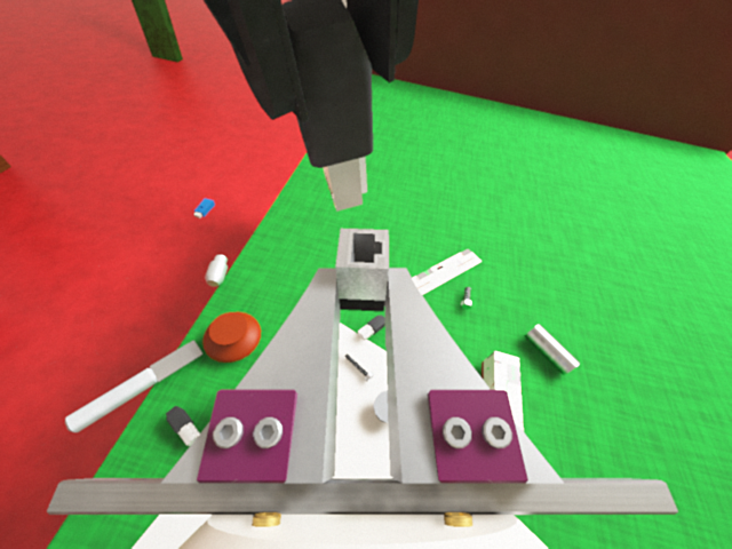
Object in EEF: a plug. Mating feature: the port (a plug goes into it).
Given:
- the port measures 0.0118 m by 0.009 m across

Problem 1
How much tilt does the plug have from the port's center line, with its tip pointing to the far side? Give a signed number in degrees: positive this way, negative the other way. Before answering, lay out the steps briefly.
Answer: If it were straight, the plug would be seen about 53° from end-on
It's seen about 43° from end-on
Its tail end leans 53 - 43 = 10° to the near side, so its tip points to the far side
Final answer: 10

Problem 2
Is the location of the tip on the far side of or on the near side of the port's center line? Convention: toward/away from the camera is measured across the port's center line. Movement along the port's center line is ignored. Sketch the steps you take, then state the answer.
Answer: Tip at x=343, y=191, port at x=363, y=247
Gap along the axis ≈ 18.5 mm
Pushed straight in, it lands at x=346, y=242
Its miss has a component of 5.3 px to the far side
Scale that way ≈ 2.45 px/mm
Offset = 5.3 / 2.45 = 2.2 mm
Final answer: Far side

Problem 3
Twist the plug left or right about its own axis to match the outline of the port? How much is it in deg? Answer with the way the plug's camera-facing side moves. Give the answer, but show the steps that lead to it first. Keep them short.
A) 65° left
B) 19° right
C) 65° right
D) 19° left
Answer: Across its tip, its midline runs from x=326, y=195 to x=360, y=186
Matched to the port, that would run from x=326, y=191 to x=361, y=191
So it's rolled about 19° right
Final answer: D

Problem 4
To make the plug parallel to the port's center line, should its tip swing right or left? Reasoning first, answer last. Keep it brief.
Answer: Tip at x=343, y=191
30 mm back along its center line: x=323, y=63
If it were straight, that would be at x=336, y=48
The difference has a component of 11.5 px left
At about 5.91 px/mm, that's 11.5 / 5.91 = 1.9 mm
Its tail end leans asin(1.9 / 30) = 4° that way, so its tip points right
Final answer: Left
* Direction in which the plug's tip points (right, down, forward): [0.05, 0.46, 0.89]
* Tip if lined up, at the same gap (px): x=364, y=196
